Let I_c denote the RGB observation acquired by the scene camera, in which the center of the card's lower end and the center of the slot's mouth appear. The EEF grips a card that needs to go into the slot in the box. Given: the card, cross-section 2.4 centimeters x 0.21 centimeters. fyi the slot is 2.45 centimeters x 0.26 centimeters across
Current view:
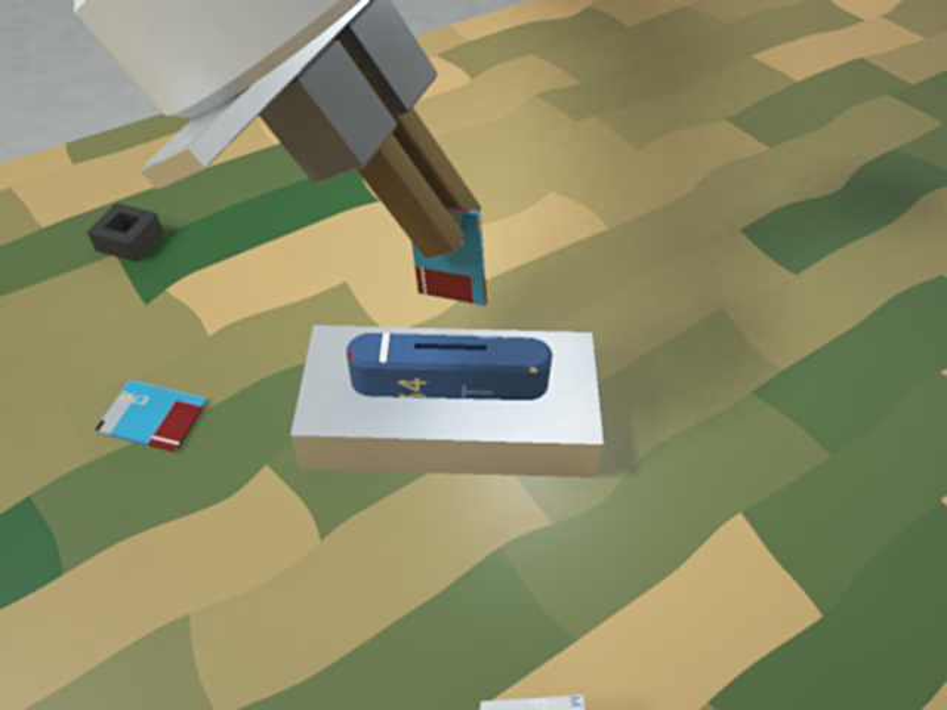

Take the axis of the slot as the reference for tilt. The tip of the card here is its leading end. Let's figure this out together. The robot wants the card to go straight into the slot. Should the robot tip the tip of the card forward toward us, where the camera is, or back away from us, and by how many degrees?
Back away from us, 13.4 degrees.
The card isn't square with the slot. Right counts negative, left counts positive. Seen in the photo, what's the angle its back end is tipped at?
4.7°
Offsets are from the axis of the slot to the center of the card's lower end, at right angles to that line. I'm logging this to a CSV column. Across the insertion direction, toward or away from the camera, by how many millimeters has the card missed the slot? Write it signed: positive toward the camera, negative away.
-4.6
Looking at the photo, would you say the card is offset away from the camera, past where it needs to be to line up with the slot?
Yes
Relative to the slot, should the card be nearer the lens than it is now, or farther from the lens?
Nearer
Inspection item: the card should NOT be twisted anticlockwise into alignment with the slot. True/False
False
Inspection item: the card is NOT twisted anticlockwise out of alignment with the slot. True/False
True
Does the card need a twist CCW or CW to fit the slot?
It needs a 23.1° twist CCW.
